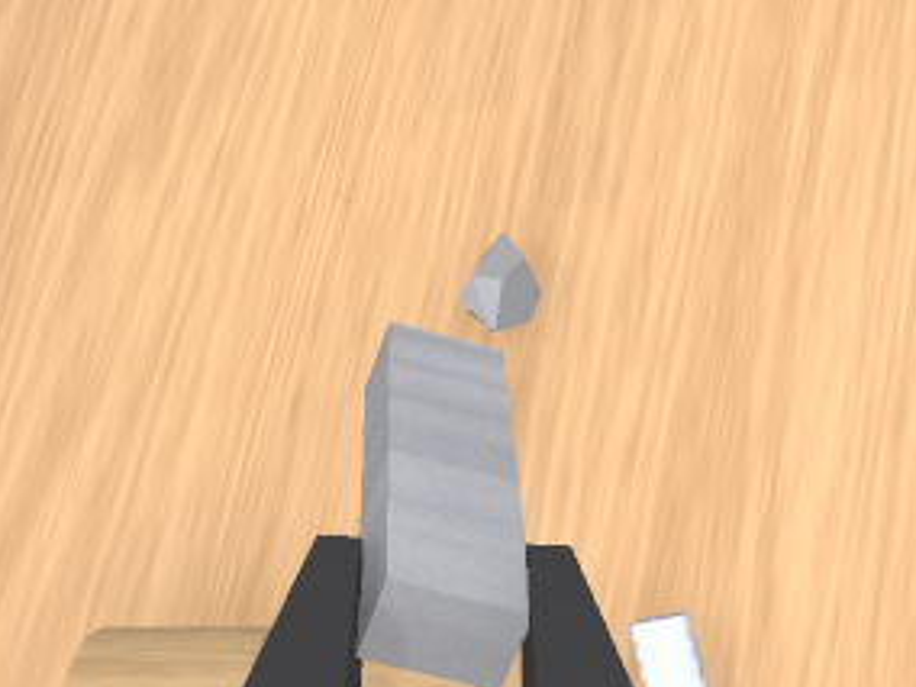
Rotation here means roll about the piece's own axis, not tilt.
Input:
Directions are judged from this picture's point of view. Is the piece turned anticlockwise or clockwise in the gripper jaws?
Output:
Clockwise

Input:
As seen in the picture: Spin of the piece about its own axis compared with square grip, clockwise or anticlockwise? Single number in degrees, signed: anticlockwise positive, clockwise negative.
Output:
-17.2
